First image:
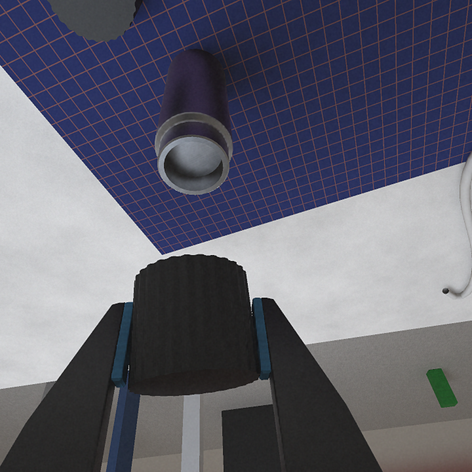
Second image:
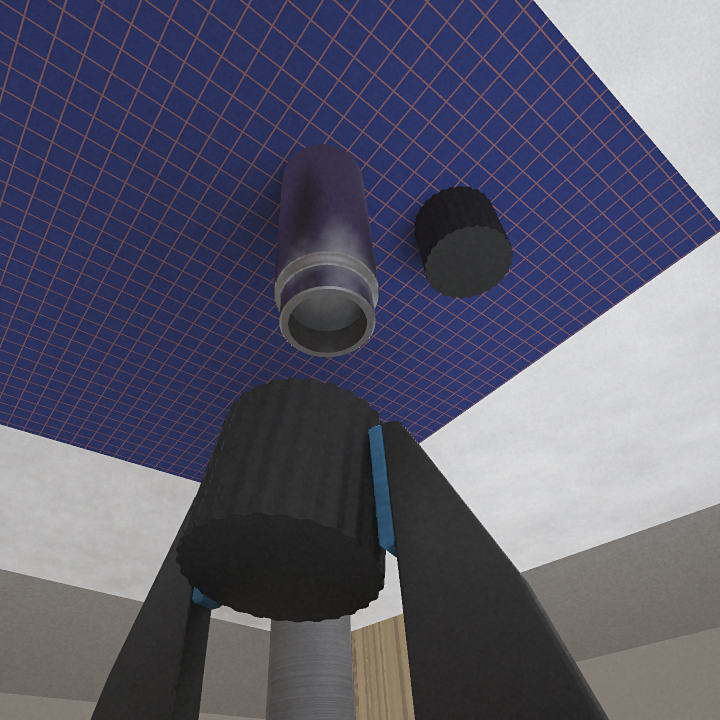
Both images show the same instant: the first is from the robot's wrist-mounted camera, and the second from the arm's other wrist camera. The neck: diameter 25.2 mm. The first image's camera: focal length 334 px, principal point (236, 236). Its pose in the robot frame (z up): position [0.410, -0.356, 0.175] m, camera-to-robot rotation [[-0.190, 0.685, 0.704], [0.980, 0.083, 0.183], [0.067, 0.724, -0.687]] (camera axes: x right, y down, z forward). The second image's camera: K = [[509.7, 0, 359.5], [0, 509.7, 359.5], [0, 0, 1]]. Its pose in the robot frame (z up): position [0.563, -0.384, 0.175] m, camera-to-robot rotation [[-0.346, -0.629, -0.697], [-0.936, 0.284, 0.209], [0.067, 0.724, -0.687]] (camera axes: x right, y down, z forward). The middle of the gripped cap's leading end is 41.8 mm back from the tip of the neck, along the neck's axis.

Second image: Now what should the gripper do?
Tilt the gripped cap's back end 8° right and 7° farther from the camera, pivoting on its leading end. Shift the gripped cap 5 mm right and 9 mm farther from the camera. Then guide it straight on.
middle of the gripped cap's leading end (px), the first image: (191, 281)
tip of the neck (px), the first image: (193, 167)
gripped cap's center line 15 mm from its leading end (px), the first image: (194, 333)
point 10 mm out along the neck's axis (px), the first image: (193, 185)
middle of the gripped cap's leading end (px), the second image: (306, 439)
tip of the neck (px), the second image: (327, 325)
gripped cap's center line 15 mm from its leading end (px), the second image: (293, 505)
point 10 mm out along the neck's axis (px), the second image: (328, 352)
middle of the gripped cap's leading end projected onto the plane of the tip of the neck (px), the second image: (307, 300)
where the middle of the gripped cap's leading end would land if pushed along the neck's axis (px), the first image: (194, 190)
